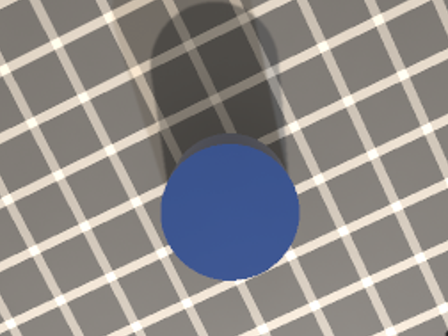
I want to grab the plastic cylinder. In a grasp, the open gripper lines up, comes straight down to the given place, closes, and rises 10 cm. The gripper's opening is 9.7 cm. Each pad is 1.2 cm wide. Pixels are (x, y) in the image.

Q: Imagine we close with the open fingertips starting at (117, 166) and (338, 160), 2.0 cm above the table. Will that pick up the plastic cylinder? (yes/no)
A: yes
